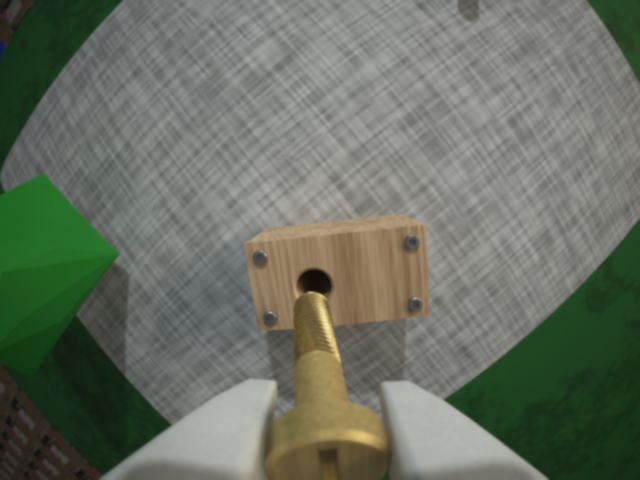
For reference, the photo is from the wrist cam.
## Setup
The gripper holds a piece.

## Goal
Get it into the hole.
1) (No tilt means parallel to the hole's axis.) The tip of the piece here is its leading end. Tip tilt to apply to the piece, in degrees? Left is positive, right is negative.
-8.7°
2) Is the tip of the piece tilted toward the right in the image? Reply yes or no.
no
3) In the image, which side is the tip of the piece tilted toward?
Left
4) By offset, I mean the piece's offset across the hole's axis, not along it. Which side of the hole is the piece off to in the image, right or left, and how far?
Right, 0.8 mm
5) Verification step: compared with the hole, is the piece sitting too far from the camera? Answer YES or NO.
YES
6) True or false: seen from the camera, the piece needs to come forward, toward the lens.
True
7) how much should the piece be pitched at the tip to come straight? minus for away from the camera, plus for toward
-6.0°
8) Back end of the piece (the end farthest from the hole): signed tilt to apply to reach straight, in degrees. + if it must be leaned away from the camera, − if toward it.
-6.0°
